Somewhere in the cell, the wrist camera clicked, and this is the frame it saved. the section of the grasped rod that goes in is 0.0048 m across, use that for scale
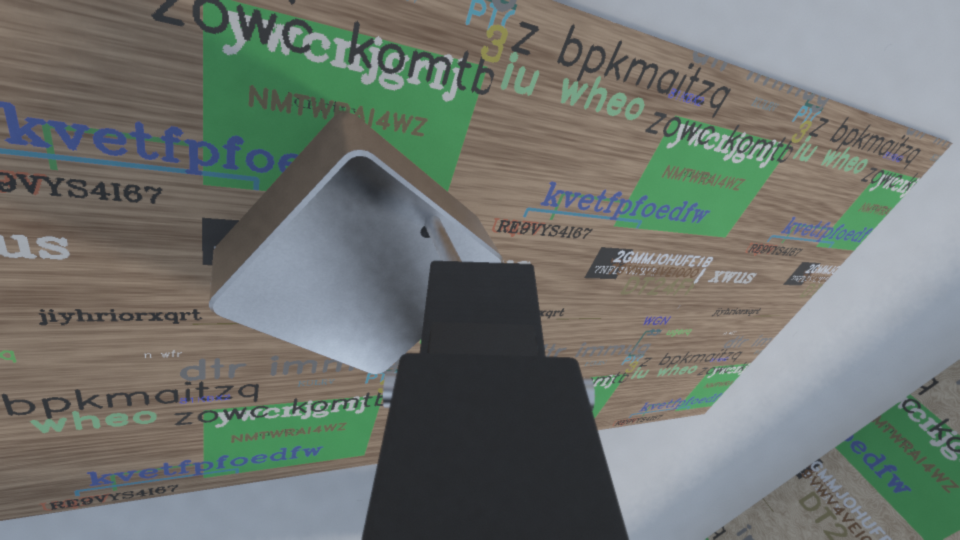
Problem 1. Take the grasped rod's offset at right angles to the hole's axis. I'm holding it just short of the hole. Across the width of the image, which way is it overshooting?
To the right.
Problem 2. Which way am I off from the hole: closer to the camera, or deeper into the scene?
Closer to the camera.
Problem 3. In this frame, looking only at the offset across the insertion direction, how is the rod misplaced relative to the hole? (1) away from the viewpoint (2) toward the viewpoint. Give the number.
2
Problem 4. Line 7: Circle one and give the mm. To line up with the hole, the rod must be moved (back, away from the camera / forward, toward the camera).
Back, away from the camera, 2.2 mm
